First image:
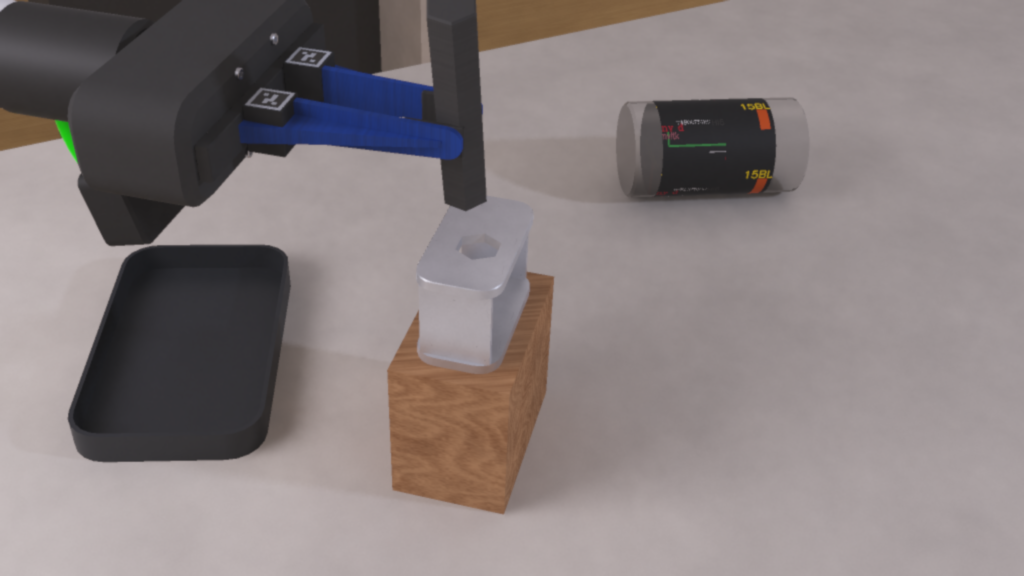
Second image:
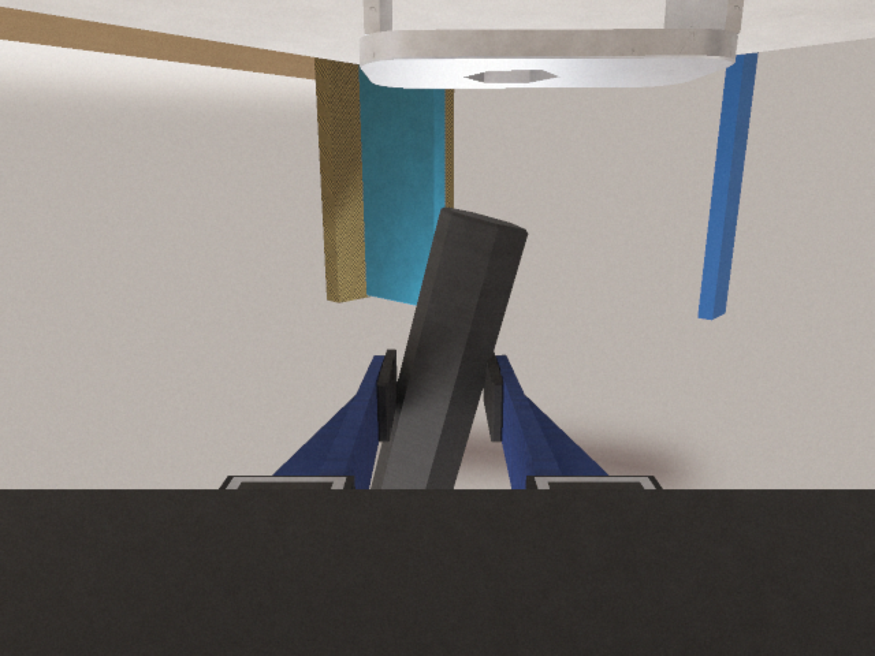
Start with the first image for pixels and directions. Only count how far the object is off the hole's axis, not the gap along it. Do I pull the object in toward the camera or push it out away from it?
Push it out away from the camera, 4.3 mm.
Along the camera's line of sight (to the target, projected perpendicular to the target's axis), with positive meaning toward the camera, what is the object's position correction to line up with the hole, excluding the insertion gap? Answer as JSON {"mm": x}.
{"mm": -4.3}
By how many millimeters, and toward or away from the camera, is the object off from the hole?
4.3 mm toward the camera.
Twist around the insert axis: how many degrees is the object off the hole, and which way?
17°, counterclockwise
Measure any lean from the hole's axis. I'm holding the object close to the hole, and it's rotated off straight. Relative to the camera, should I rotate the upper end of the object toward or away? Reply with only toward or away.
away
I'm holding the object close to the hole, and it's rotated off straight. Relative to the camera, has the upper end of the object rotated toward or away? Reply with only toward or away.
toward
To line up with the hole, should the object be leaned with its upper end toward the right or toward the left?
Its upper end should be leaned toward the right.
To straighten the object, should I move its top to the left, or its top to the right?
Top to the right
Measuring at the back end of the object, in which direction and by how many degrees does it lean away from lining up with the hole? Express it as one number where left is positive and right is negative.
+3°
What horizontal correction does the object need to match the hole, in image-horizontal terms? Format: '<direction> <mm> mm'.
right 6.2 mm
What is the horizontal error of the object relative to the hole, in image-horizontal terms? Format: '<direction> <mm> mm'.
left 6.2 mm
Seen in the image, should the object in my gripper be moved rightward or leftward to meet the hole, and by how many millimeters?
Rightward, 6.2 mm
